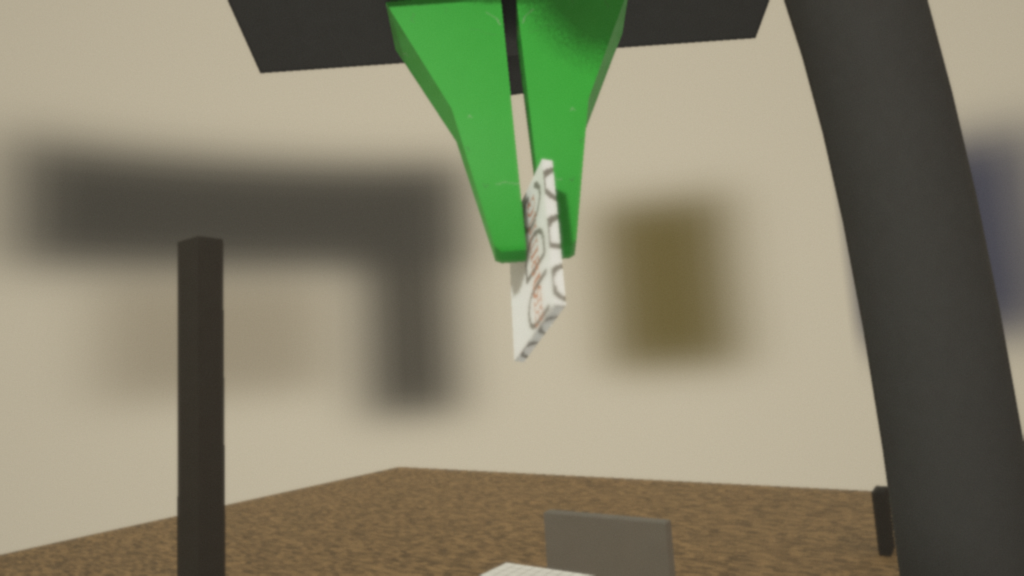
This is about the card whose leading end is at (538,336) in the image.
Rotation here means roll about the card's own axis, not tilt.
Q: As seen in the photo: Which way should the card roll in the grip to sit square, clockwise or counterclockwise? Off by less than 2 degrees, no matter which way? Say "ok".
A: counterclockwise
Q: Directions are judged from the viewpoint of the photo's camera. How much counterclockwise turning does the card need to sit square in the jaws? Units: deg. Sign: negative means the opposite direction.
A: 17
